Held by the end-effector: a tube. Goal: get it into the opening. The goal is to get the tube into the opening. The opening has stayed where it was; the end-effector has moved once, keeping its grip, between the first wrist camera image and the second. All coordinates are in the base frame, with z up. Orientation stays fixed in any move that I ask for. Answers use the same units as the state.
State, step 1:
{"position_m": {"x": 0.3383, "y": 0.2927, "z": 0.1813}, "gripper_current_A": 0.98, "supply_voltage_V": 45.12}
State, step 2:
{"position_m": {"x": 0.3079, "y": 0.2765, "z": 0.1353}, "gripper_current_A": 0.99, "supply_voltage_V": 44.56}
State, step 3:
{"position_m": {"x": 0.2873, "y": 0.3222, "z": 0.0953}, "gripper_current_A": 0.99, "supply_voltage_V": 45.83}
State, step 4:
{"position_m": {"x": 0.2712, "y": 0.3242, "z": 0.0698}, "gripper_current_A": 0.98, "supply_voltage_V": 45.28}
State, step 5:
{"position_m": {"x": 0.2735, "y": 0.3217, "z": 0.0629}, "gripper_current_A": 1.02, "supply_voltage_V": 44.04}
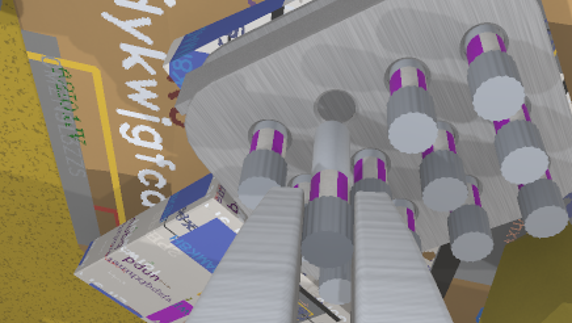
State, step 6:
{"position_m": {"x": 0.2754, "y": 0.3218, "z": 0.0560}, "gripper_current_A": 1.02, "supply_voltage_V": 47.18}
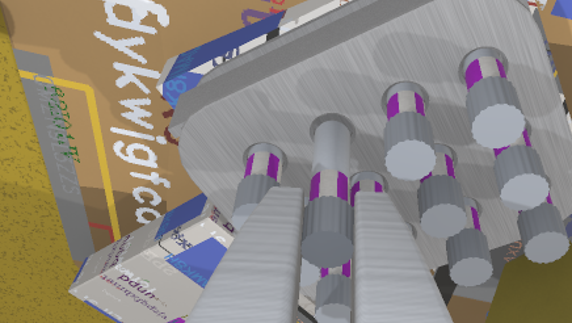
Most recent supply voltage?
47.18 V
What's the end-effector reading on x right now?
0.2754 m
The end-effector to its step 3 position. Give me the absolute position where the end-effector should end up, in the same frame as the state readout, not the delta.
{"x": 0.2873, "y": 0.3222, "z": 0.0953}
